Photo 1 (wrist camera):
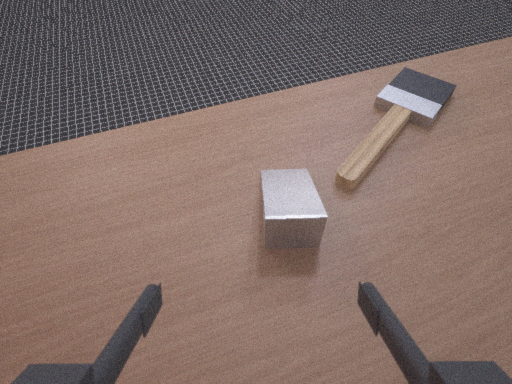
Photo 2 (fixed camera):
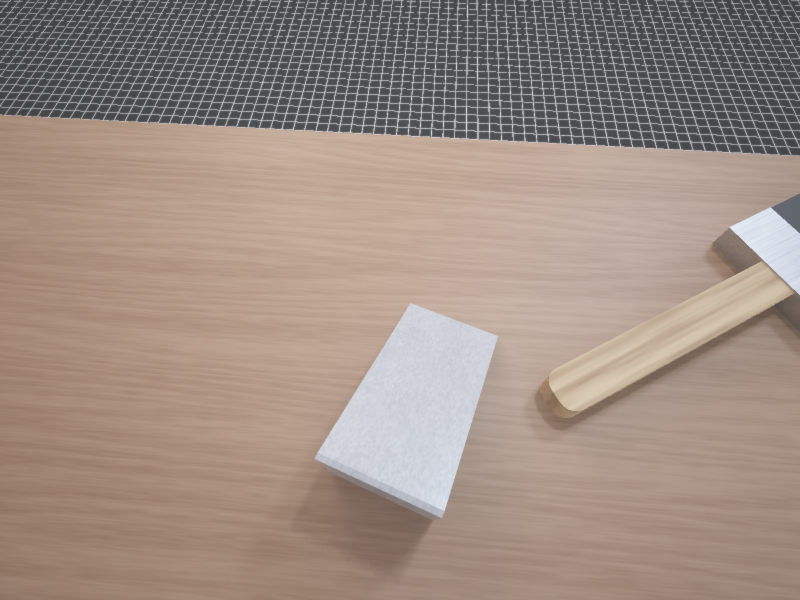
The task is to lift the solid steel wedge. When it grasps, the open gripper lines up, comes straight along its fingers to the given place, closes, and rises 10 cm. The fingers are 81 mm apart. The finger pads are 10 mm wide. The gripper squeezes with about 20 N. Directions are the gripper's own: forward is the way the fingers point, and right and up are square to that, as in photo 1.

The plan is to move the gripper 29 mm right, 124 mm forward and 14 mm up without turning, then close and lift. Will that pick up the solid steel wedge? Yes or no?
Yes

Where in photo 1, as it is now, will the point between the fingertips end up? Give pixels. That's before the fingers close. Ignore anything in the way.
(296, 197)

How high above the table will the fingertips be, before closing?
18 mm

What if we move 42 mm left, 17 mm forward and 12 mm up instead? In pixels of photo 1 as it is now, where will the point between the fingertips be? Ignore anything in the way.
(167, 251)

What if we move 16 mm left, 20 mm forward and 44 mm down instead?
(228, 354)
